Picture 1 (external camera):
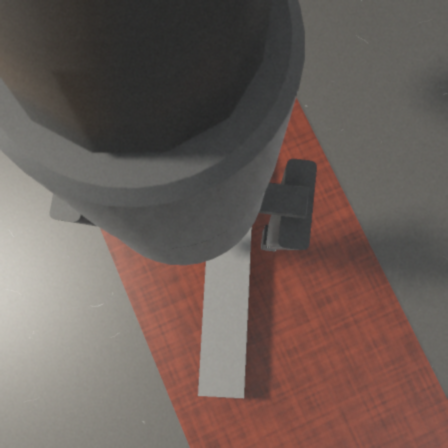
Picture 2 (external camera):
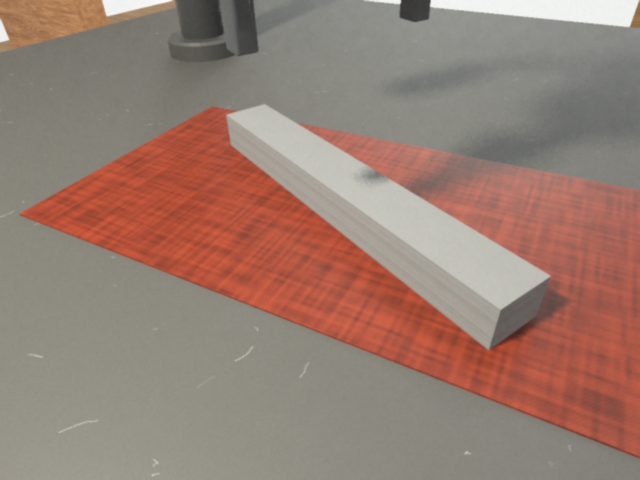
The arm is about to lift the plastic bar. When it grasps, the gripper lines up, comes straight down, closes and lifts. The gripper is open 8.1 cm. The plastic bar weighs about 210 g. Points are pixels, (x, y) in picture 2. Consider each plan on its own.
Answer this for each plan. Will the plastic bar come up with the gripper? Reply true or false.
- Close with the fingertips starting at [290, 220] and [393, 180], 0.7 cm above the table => true
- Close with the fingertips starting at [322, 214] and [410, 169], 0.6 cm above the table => true
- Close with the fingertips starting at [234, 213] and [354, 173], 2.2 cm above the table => false
